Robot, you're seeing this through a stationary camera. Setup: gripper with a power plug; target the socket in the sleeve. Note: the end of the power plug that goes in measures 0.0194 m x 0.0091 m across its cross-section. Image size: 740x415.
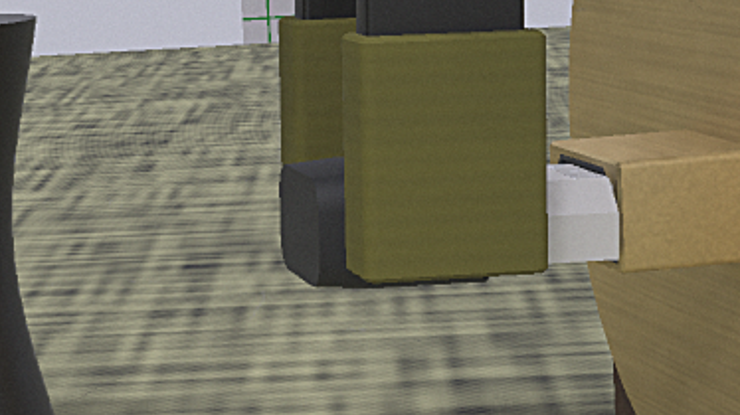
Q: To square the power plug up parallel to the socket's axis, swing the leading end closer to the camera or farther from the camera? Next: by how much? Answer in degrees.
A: 0°
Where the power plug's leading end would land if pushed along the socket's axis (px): (593, 208)
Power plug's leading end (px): (590, 208)
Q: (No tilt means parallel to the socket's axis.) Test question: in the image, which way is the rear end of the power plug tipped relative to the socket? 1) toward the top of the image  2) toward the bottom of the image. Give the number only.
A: 1
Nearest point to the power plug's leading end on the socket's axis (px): (580, 205)
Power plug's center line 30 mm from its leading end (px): (343, 222)
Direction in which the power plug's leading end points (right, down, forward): [0.99, -0.05, 0.14]
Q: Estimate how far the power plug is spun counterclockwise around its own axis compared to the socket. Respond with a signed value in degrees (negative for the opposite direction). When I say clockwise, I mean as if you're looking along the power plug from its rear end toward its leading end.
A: 0
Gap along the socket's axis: 0.4 mm
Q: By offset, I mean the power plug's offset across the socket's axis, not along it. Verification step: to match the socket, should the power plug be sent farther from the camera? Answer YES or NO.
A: YES
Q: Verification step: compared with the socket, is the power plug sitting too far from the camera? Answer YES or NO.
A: NO
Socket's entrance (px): (583, 205)
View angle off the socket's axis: 70°
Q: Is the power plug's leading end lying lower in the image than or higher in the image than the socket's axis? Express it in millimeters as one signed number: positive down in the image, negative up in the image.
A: 0.5
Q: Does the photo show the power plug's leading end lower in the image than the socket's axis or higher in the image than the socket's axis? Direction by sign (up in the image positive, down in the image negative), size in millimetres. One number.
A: -0.5
